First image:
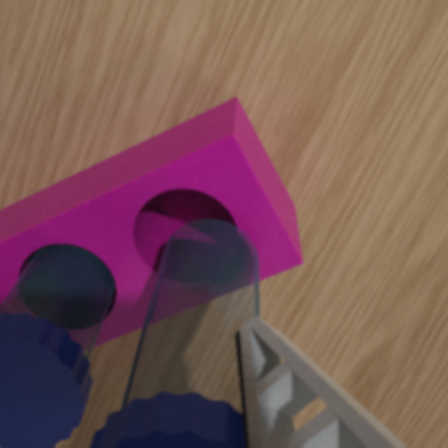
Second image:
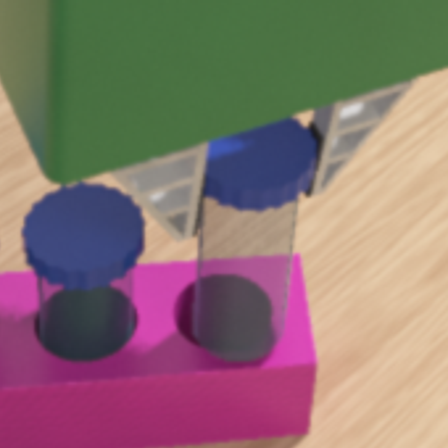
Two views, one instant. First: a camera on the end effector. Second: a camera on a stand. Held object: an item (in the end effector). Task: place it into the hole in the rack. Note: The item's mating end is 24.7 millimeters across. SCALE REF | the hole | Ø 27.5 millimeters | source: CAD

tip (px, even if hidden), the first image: [210, 260]
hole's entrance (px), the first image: [185, 236]
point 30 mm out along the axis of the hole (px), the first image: [169, 311]
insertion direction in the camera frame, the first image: [0.09, -0.30, 0.95]
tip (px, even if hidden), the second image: [238, 327]
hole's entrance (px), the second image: [223, 311]
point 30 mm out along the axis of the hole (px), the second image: [227, 237]
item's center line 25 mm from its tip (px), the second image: [244, 264]
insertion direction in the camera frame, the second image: [-0.13, 0.79, 0.59]
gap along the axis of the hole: 2.2 mm
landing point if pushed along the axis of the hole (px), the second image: [238, 332]
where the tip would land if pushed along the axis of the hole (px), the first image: [211, 255]

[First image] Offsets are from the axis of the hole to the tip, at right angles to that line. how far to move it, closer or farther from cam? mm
closer, 4.1 mm

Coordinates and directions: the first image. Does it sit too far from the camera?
Yes.

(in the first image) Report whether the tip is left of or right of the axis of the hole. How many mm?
7.4 mm right

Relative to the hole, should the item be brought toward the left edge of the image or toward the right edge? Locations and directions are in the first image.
It should be brought toward the left edge.

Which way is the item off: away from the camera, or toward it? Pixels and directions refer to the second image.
toward

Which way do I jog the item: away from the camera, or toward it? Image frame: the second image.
away
